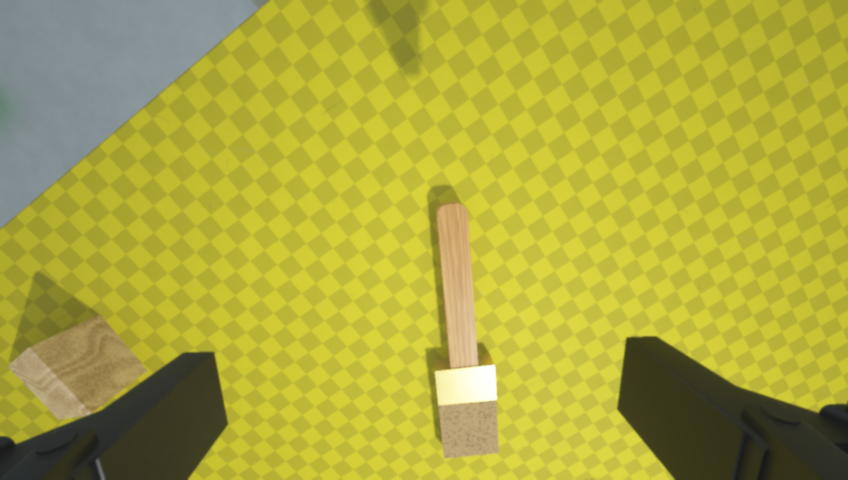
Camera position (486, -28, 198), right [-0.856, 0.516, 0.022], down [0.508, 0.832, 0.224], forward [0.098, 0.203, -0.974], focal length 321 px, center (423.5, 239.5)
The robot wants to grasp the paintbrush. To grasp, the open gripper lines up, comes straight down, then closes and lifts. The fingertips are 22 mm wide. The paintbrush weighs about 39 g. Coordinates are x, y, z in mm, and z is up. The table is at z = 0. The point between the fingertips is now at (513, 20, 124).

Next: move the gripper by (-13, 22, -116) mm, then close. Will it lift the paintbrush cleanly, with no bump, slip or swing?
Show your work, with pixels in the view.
Open fingertips: (371, 279) and (539, 273)
Their height above the table: 7 mm
Way in: clear.
The fingers overlap it by 5 mm from their tips.
Width at the pads: 19 mm
Once gripped, the pads press on it head-on.
Weight: about 39 g
Center of mass: (463, 358), 59 mm horizontally from the middle of where it's gripped
The pads can hold that.
Answer: Yes.

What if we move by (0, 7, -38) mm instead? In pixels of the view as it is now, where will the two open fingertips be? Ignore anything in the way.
(292, 334) and (567, 325)

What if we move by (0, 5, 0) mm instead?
(234, 402) and (628, 388)
